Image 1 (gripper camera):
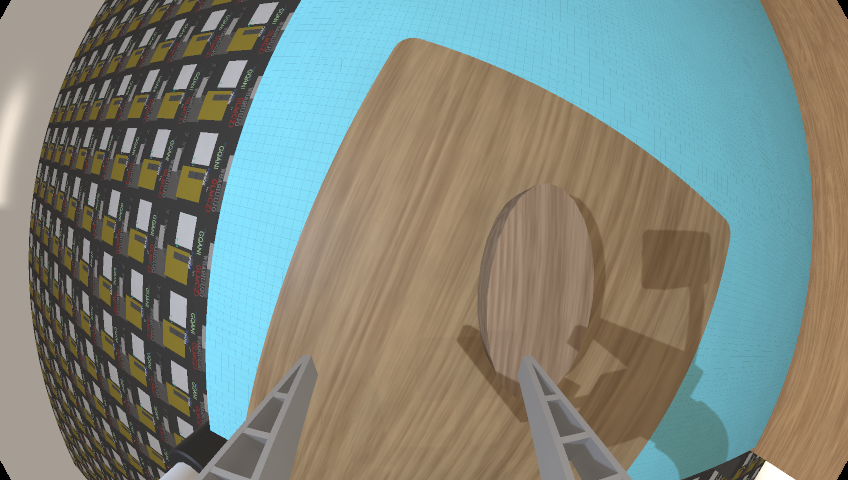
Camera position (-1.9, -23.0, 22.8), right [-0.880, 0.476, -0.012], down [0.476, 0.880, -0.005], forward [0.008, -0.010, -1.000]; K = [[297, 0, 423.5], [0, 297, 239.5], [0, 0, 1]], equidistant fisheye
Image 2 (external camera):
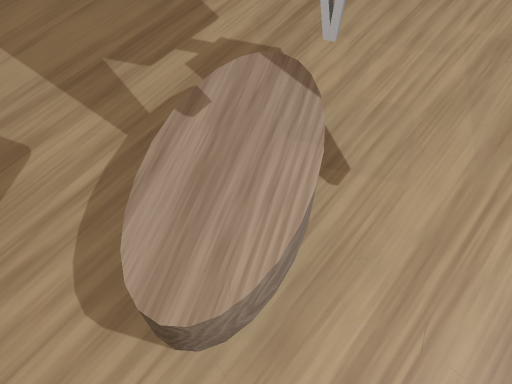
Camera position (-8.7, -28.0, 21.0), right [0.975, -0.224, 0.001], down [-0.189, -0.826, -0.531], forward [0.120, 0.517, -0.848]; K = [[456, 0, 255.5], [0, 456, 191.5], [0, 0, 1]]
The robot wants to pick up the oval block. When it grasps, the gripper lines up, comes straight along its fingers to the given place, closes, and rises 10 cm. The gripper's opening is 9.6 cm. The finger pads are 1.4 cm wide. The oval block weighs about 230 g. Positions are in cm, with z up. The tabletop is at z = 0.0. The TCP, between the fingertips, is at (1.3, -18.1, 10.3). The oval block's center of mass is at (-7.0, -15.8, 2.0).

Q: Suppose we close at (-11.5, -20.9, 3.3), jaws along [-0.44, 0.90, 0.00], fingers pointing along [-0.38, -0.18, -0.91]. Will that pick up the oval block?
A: No.
